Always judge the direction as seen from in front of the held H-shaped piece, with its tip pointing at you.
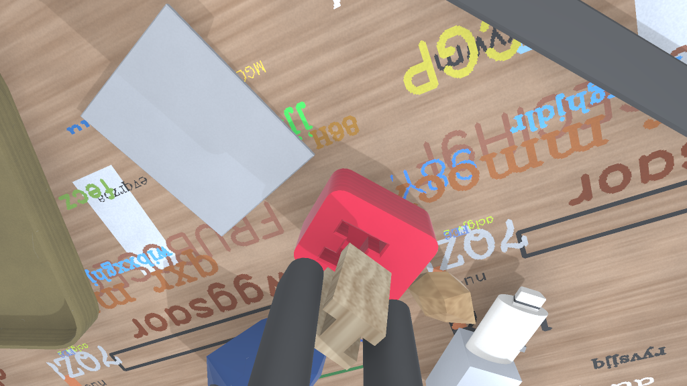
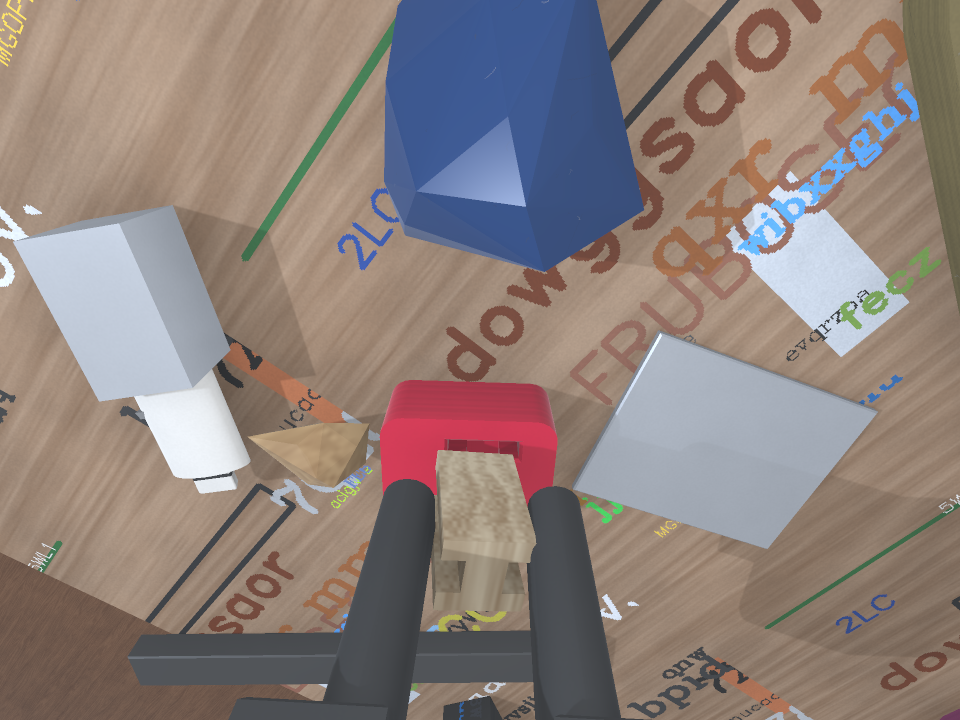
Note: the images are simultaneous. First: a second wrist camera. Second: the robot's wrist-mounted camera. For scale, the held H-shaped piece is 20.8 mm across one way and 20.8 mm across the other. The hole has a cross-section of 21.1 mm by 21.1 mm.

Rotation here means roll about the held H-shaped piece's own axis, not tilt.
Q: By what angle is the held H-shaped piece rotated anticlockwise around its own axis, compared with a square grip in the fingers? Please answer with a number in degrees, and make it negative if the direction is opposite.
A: 6.6
